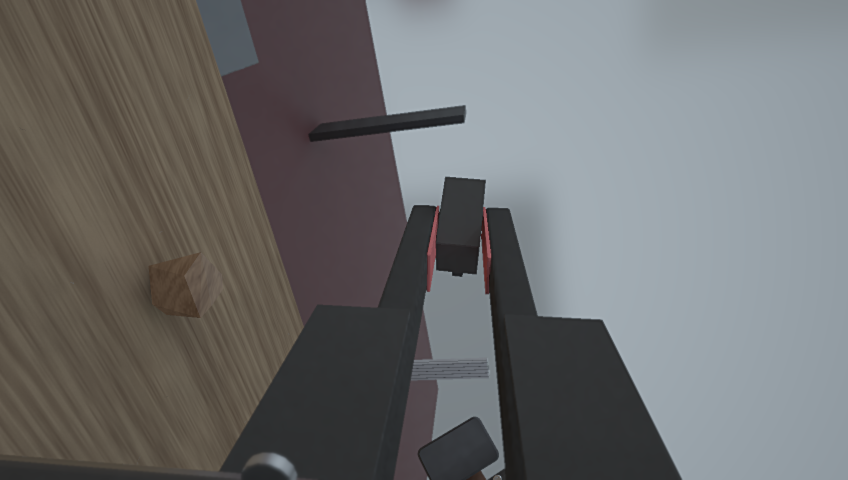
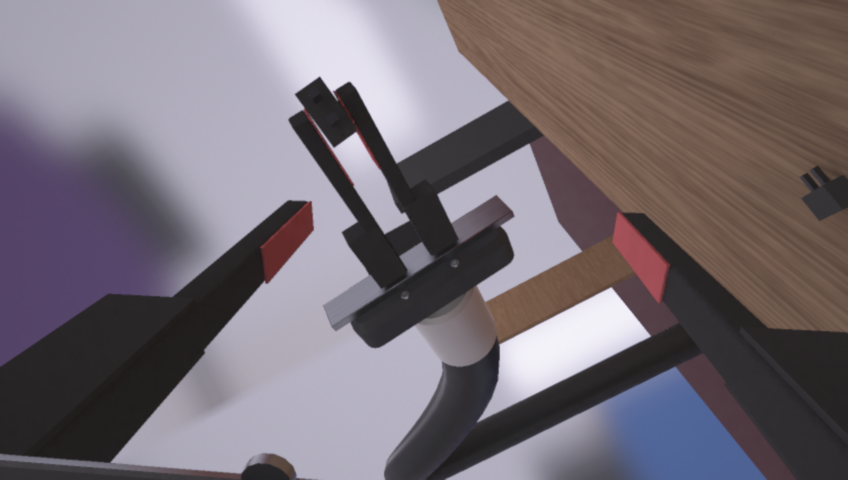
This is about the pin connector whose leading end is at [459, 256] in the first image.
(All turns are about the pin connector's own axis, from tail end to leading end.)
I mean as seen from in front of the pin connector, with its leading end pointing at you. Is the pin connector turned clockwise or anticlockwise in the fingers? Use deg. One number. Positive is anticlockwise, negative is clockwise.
4
